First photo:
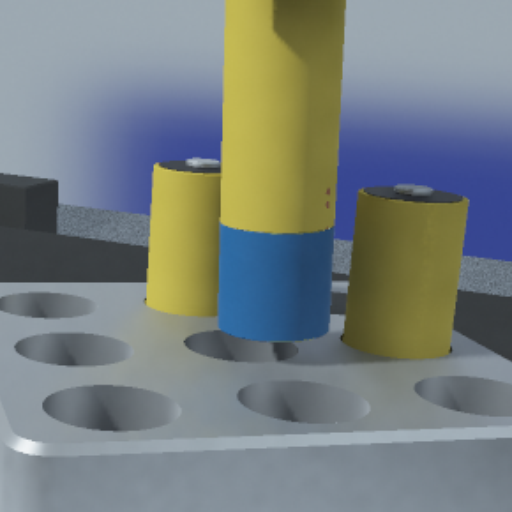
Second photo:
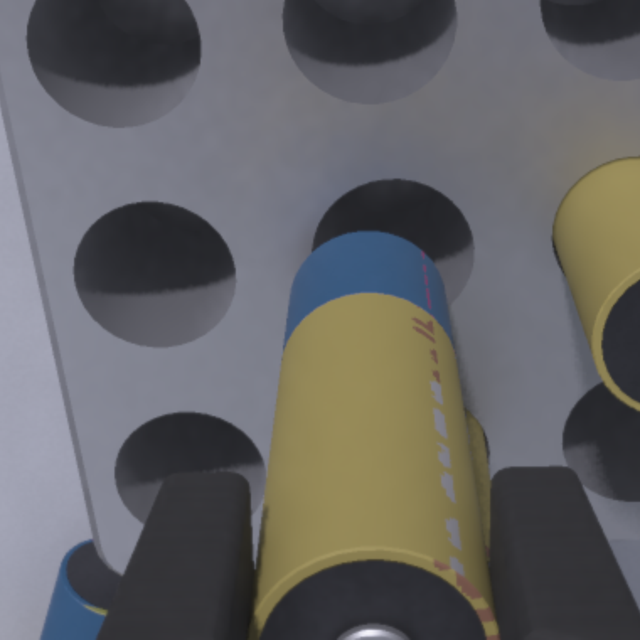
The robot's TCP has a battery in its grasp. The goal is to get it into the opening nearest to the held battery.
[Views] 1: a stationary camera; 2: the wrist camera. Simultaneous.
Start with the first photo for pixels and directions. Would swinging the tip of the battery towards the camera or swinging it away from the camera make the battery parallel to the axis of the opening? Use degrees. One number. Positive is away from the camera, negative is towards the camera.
0
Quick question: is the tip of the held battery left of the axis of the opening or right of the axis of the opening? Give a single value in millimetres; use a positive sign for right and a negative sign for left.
5.8
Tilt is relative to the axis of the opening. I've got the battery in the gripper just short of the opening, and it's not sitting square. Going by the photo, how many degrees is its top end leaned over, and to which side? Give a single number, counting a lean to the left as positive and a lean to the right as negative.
3°
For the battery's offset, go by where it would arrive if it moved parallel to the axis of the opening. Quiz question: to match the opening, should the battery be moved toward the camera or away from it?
Away from it
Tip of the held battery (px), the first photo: (273, 328)
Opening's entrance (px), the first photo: (241, 345)
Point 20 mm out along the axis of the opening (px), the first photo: (249, 243)
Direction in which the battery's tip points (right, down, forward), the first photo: [-0.01, 0.96, 0.27]
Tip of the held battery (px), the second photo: (368, 303)
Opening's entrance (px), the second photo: (393, 254)
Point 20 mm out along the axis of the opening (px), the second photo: (396, 324)
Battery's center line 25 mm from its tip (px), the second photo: (369, 393)
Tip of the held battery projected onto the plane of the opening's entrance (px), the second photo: (367, 288)
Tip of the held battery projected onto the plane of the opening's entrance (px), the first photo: (271, 351)
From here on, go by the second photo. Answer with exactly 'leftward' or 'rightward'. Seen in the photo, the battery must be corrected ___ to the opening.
rightward
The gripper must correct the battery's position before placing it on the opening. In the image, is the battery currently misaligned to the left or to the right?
To the left
